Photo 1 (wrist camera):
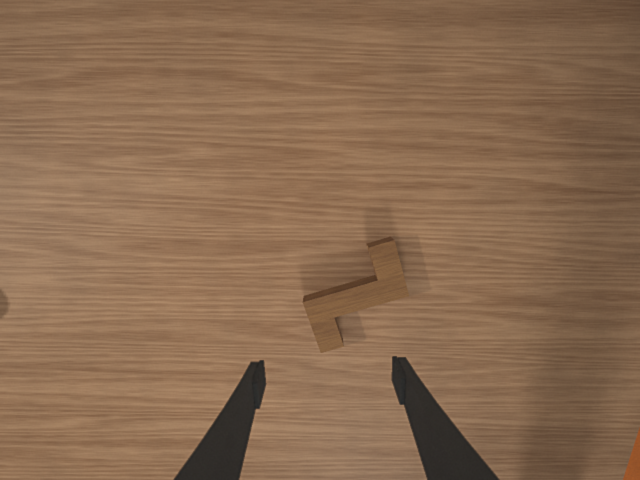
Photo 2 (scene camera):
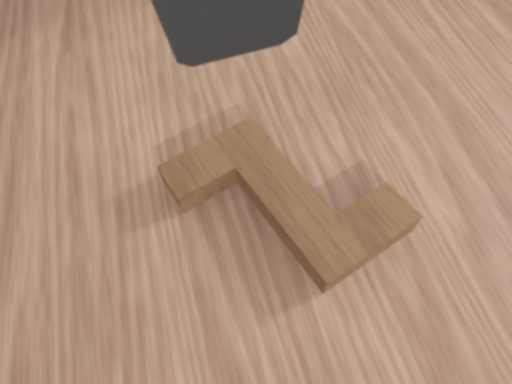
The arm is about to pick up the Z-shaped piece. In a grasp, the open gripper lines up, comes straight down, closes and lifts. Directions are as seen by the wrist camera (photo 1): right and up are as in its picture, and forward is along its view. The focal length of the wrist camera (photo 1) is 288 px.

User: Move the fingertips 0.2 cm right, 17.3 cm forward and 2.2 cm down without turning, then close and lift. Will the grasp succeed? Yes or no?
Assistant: Yes

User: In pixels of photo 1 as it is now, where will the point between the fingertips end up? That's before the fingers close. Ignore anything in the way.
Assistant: [325, 318]

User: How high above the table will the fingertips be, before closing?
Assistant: 0.6 cm

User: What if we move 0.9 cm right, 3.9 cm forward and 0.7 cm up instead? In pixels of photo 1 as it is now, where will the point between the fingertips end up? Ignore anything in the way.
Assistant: [340, 330]

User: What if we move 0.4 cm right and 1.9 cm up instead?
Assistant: [336, 330]

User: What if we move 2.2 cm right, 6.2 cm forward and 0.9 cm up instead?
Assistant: [356, 317]

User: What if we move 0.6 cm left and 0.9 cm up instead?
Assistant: [315, 350]

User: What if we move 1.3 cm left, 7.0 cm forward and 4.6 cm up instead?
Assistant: [307, 263]

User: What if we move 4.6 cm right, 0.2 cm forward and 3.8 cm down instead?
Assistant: [421, 446]

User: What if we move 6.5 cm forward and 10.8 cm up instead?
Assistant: [326, 176]
